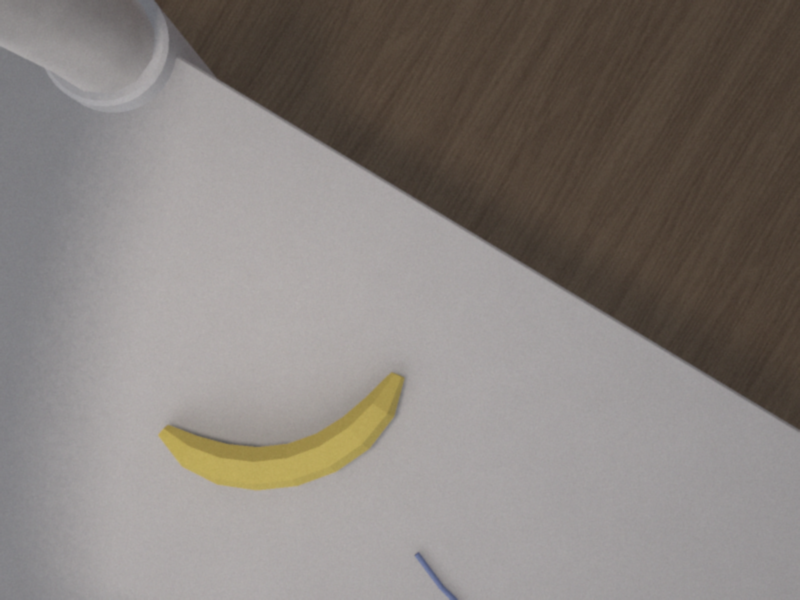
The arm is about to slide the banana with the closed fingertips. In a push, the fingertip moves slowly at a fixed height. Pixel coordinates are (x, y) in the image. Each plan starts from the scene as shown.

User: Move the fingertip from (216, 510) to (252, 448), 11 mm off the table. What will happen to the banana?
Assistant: It slides, and turns clockwise by about 20° (seen from above).

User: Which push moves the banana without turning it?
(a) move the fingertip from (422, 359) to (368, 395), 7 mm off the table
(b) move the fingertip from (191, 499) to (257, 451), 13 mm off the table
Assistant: (a)

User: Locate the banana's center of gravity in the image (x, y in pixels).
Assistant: (289, 449)
